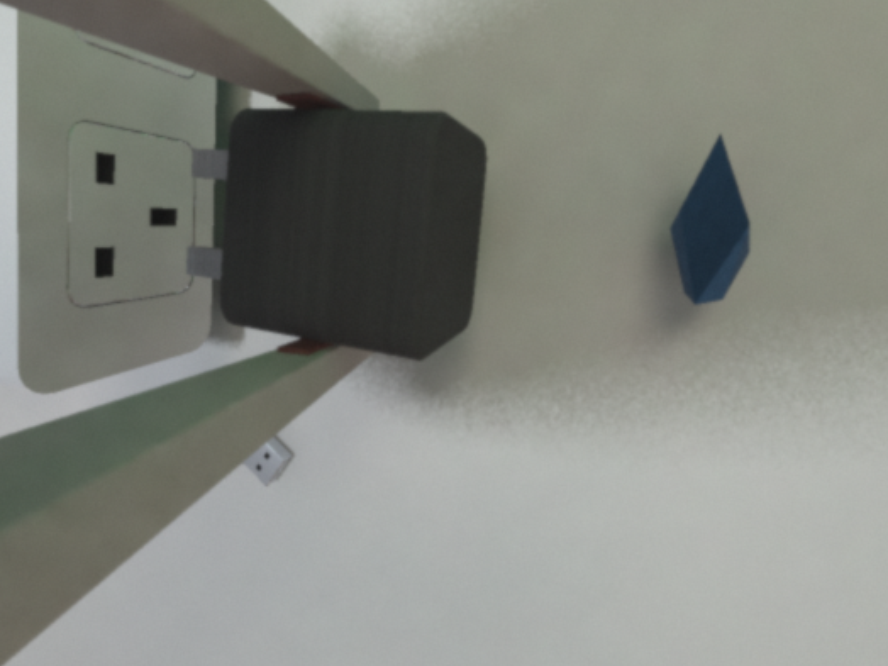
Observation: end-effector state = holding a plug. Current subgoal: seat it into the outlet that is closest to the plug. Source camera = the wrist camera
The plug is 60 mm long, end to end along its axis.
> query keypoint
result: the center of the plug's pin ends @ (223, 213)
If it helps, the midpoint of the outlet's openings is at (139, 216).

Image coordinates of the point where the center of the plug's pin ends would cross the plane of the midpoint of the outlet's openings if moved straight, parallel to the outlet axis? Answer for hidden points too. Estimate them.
(154, 209)
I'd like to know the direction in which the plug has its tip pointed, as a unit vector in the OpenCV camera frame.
[-0.93, -0.11, 0.34]
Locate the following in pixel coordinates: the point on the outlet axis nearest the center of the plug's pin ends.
(209, 220)
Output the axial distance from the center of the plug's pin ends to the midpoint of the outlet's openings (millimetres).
22
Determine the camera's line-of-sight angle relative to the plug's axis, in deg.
49
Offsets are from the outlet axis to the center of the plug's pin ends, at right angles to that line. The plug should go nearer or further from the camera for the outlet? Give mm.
Nearer, 5 mm.
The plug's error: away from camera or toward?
Away from the camera.
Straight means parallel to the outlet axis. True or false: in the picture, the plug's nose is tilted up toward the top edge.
True
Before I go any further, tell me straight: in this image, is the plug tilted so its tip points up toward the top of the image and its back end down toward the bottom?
Yes
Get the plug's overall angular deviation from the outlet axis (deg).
3
